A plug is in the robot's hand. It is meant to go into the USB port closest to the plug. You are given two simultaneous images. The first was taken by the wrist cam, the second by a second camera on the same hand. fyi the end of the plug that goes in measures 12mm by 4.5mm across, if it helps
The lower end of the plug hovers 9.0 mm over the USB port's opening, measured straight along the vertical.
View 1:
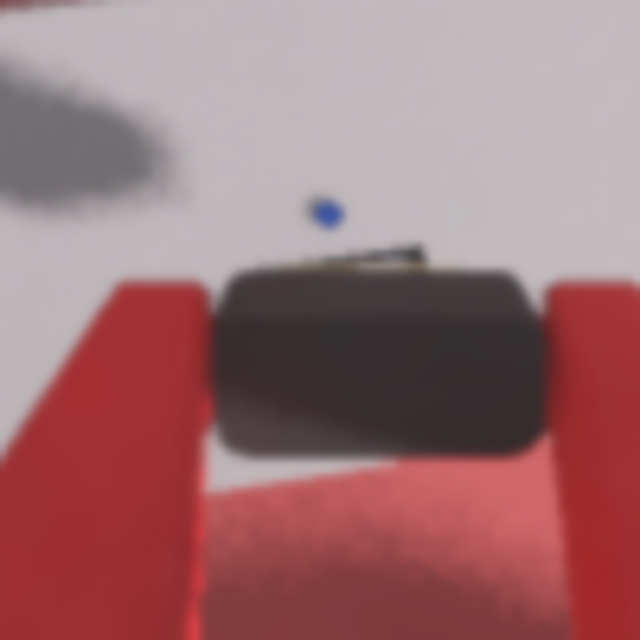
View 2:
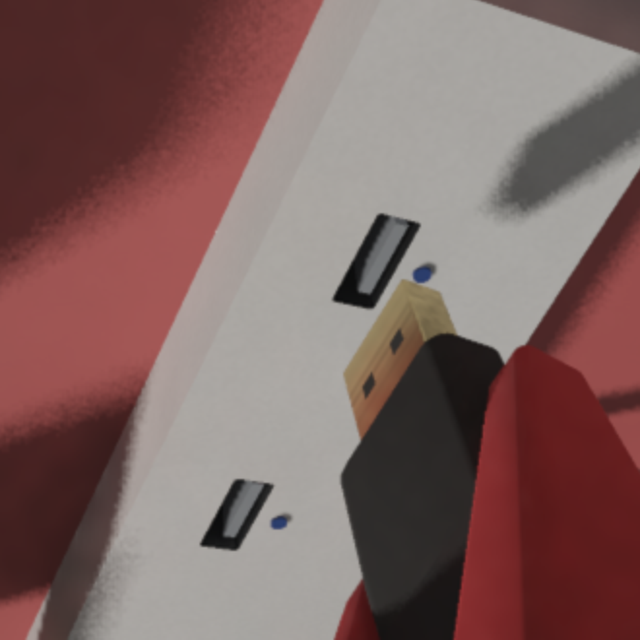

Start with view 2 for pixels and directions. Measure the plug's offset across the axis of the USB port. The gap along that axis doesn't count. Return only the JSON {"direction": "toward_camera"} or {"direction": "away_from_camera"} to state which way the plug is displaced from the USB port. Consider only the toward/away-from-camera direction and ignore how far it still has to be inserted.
{"direction": "away_from_camera"}
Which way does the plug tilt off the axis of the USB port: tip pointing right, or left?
left
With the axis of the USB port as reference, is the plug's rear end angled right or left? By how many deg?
right, 5°
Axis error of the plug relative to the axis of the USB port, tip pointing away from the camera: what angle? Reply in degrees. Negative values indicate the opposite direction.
+7
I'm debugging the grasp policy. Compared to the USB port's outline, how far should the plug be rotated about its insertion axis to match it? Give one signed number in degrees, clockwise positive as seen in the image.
-7°
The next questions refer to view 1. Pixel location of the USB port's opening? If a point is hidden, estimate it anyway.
(338, 292)
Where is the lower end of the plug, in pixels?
(370, 300)
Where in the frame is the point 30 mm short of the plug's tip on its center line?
(380, 388)
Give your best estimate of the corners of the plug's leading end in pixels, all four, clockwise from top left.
(275, 265), (465, 265), (464, 335), (275, 335)
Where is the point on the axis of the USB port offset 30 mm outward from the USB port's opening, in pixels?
(422, 365)
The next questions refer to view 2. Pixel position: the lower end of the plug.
(391, 332)
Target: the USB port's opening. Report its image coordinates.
(375, 262)
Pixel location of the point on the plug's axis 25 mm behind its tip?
(455, 527)
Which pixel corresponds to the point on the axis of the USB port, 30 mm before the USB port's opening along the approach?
(423, 511)
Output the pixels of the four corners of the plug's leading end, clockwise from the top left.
(401, 276), (441, 290), (380, 385), (341, 373)
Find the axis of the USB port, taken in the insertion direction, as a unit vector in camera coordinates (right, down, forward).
[-0.18, -0.54, 0.82]
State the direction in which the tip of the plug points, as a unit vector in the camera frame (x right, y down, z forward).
[-0.24, -0.42, 0.88]
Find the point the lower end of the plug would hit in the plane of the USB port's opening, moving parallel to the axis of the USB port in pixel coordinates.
(378, 268)
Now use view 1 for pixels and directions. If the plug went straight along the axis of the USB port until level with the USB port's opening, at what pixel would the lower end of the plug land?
(347, 281)
